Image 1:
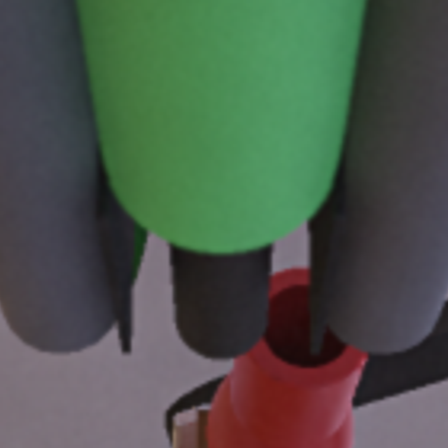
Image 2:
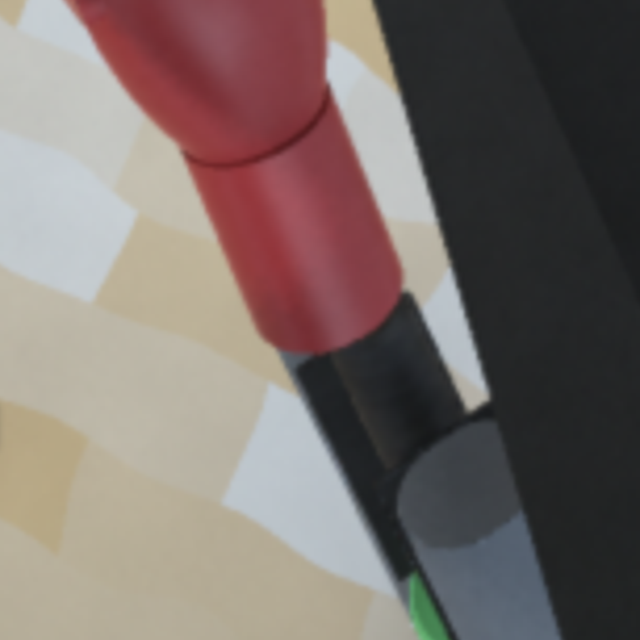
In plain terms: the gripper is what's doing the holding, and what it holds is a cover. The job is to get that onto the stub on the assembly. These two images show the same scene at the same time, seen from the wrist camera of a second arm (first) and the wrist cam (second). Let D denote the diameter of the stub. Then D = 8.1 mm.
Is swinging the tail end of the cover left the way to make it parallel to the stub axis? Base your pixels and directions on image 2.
Yes
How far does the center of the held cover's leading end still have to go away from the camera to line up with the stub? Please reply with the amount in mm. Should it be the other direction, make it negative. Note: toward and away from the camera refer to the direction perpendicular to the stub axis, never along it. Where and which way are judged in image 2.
8.5
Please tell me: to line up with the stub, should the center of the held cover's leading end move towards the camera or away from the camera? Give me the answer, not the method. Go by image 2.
Away
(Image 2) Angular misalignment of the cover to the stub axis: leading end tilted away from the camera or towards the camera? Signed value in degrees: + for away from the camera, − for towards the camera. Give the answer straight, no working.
-3
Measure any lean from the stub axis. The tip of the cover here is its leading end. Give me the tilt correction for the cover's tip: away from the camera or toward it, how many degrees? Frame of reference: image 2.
Away from the camera, 3°
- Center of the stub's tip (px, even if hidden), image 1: (221, 319)
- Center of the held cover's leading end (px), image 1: (306, 325)
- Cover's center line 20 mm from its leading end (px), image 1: (287, 401)
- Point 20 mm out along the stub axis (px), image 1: (221, 390)
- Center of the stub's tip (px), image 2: (361, 310)
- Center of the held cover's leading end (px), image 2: (328, 295)
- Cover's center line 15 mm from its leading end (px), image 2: (263, 137)
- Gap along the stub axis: 10.1 mm
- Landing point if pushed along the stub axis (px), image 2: (374, 390)
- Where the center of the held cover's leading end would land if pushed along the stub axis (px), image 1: (313, 285)
